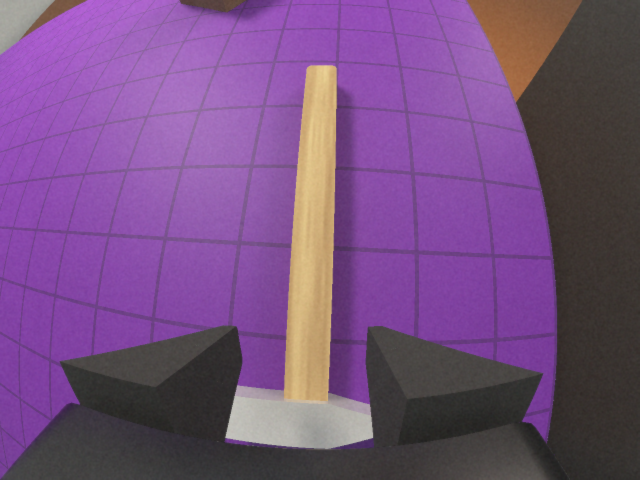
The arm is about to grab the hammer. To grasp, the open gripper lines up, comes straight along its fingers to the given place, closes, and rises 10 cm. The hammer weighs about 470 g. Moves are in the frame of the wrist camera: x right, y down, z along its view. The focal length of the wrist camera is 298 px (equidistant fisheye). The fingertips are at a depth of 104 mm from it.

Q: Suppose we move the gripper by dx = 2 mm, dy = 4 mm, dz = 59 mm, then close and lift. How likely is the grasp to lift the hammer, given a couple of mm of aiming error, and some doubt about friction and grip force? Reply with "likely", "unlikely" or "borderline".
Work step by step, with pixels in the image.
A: Open fingertips: (269, 315) and (353, 315)
Their height above the table: 10 mm
Way in: clear.
The fingers overlap it by 16 mm from their tips.
Width at the pads: 23 mm
Once gripped, the pads press on it head-on.
Weight: about 470 g
Center of mass: (301, 390)
The pads can hold that.
Answer: likely
